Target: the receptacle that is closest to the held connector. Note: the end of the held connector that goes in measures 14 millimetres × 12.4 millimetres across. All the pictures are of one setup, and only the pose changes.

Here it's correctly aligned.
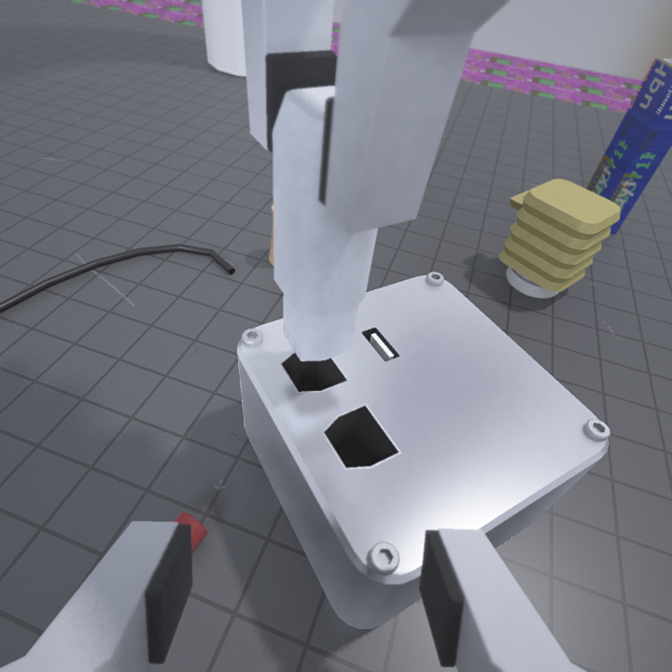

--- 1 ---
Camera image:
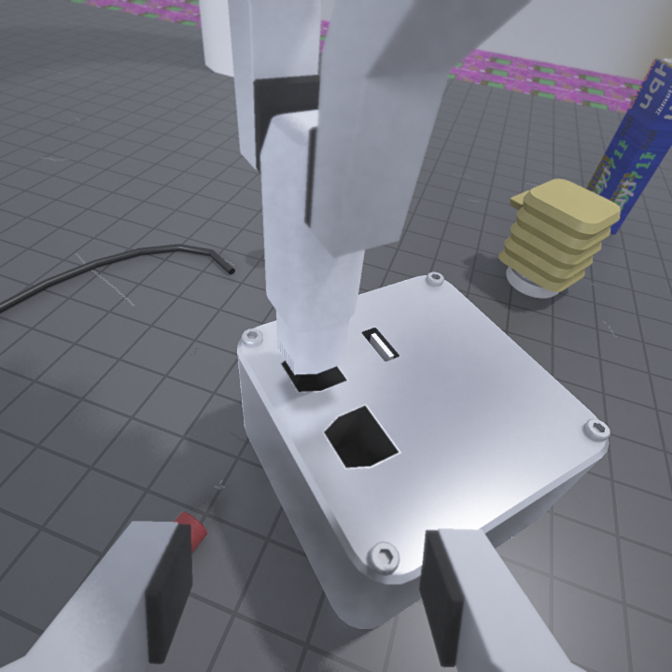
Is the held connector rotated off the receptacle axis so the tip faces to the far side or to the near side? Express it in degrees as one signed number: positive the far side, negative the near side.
-1
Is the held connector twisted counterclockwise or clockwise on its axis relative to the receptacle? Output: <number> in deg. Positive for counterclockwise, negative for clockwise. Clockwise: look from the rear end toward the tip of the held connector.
0
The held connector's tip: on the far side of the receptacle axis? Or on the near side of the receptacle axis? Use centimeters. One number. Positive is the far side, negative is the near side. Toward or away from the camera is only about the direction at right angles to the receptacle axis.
-0.11
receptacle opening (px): (312, 369)
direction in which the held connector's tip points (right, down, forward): [-0.07, 0.70, 0.71]
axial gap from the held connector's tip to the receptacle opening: 0.74 cm
